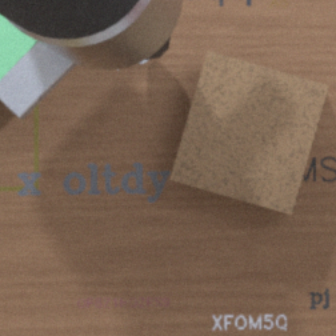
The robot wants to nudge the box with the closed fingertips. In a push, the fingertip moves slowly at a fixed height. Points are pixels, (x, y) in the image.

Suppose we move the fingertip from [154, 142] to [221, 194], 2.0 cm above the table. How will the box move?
It slides, and turns counterclockwise by about 40° (seen from above).
